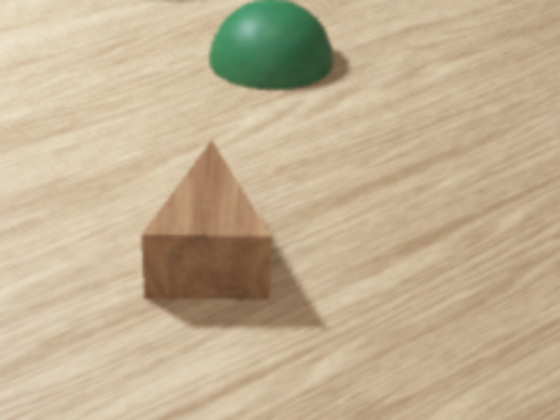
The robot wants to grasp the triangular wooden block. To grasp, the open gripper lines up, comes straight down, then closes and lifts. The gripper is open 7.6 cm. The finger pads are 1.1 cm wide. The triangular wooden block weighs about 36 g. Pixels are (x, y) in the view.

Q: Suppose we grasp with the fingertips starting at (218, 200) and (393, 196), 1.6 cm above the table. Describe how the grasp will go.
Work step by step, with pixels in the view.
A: Way in: a finger hits the triangular wooden block at (196, 178).
Answer: A finger hits the triangular wooden block on the way in.
